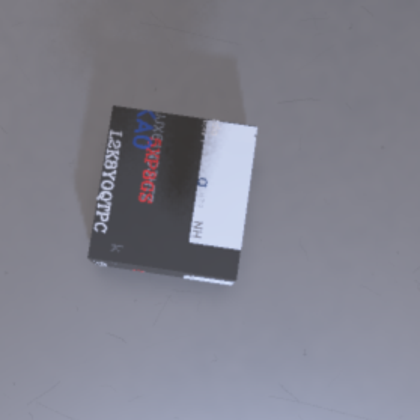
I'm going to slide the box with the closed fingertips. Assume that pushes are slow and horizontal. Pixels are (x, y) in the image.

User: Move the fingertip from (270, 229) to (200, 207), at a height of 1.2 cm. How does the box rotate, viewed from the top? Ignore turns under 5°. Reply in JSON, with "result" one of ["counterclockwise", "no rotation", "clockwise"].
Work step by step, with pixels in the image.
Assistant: In the image, it goes mostly left.
The center of mass is at (173, 197).
The push's line passes through the center of mass.
Pushing left, through the center of mass, slides it with almost no turn.
Answer: {"result": "no rotation"}
